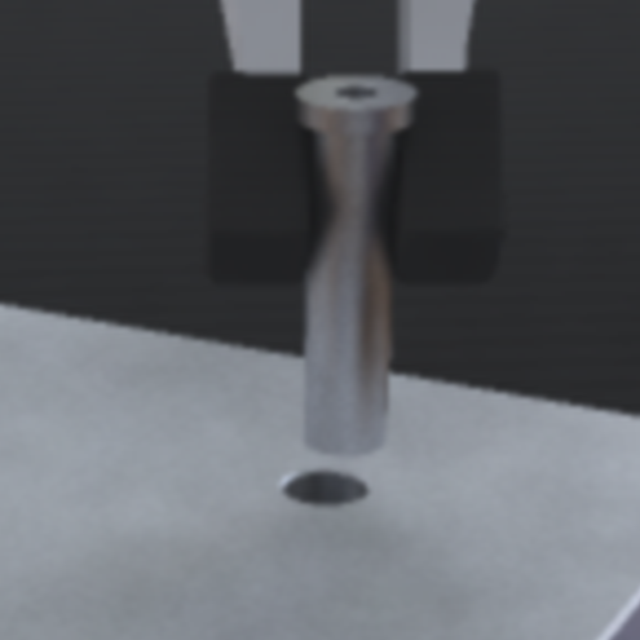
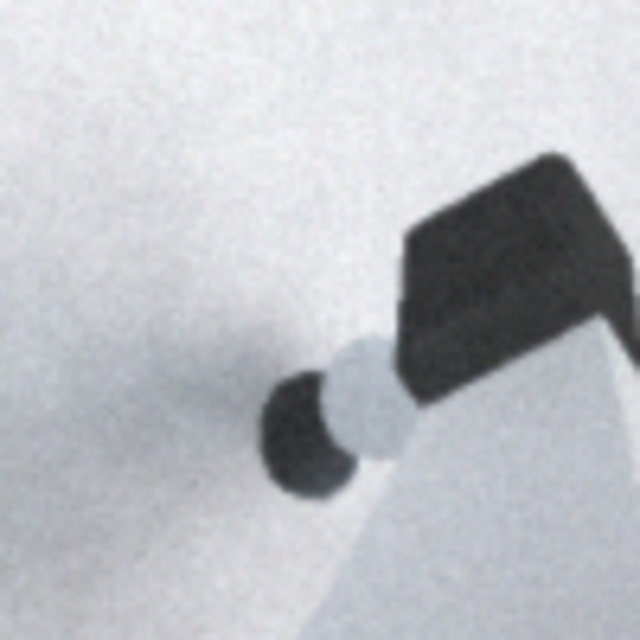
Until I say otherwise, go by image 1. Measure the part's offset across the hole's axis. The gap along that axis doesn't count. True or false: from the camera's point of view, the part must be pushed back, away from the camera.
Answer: True
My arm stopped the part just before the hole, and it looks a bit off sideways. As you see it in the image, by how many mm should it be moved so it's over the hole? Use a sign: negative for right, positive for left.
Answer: +2 mm
